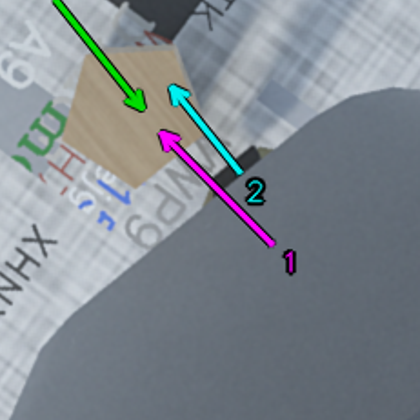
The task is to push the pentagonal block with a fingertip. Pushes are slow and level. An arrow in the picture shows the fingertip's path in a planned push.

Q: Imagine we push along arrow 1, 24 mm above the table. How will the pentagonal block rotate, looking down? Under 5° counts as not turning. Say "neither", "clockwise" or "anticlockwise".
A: neither
